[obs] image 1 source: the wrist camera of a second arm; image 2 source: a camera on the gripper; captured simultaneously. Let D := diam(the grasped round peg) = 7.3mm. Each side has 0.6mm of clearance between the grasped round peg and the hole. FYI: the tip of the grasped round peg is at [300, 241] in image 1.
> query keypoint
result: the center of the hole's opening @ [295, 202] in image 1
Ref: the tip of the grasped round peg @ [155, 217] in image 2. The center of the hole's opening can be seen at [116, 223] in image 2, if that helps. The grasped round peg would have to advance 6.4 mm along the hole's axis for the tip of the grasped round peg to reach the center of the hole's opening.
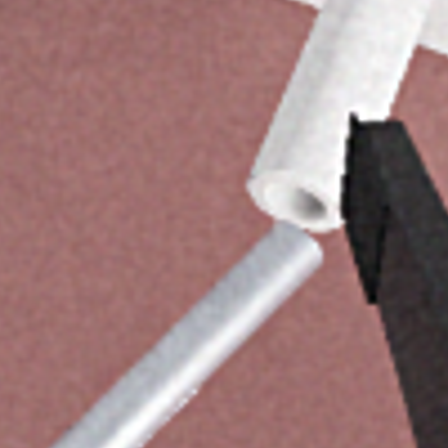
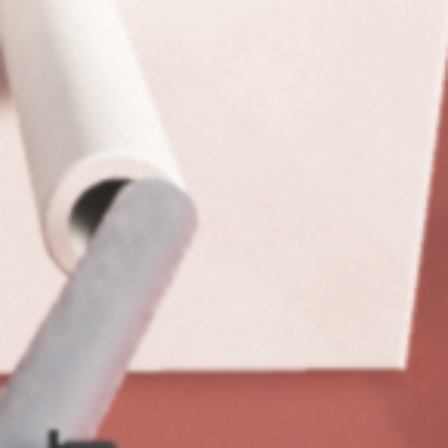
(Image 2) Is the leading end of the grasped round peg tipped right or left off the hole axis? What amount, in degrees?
21.6° right
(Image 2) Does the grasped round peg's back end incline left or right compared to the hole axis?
Left
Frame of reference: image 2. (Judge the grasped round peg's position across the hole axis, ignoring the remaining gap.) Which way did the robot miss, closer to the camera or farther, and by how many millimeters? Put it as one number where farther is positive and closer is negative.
-2.2 mm
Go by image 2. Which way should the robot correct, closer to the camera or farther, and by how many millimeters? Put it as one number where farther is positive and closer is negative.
+2.2 mm
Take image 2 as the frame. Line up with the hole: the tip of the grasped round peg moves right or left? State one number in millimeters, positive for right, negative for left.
-3.2
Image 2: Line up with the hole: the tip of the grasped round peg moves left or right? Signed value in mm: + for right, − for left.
-3.2
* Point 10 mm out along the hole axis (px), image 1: [268, 269]
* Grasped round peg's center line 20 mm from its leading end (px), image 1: [188, 353]
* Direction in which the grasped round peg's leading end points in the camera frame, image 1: [0.71, -0.65, 0.27]
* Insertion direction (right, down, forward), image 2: [-0.03, -0.49, 0.87]
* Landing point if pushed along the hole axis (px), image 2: [145, 188]
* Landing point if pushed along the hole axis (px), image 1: [317, 198]
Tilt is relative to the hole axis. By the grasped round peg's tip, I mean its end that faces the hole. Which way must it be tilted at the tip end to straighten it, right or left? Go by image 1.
left
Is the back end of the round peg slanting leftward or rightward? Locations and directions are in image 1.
It slants leftward.
